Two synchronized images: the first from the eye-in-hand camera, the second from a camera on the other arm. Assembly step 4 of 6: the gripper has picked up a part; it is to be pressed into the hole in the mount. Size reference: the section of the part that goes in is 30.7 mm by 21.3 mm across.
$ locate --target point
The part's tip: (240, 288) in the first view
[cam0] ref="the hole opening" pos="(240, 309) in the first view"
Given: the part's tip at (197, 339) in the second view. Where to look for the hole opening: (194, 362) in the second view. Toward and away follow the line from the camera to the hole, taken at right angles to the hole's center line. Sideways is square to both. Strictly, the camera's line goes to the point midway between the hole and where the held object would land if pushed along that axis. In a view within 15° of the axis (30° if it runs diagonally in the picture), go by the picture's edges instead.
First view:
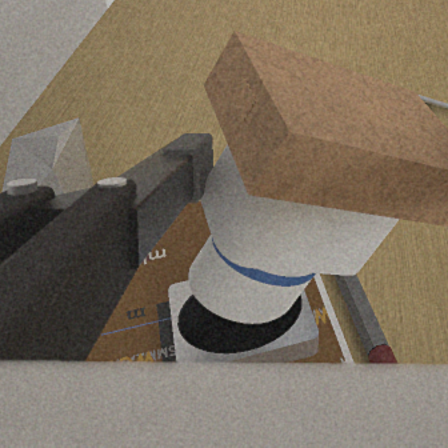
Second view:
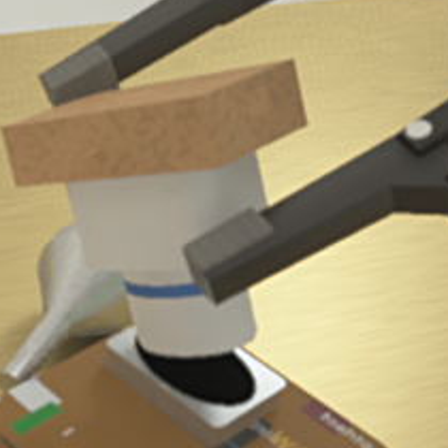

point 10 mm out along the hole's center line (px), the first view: (239, 284)
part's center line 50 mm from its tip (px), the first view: (343, 140)
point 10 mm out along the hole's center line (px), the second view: (202, 330)
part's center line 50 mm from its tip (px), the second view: (149, 136)
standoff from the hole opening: 0.8 cm
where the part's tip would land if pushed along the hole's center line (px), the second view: (191, 362)
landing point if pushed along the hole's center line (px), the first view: (241, 307)
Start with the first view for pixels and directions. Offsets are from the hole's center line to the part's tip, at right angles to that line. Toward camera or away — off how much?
1 mm away from the camera.
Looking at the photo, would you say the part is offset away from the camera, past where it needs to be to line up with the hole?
Yes
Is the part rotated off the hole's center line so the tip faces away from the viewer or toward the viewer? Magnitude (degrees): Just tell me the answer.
toward, 4 degrees
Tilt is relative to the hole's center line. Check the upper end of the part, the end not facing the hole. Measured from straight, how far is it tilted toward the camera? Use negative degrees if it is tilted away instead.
-4°
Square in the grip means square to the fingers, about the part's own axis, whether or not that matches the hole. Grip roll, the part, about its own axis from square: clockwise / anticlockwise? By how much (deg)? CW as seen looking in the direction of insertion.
anticlockwise, 27 degrees
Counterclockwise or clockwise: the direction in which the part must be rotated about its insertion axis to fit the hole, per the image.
clockwise
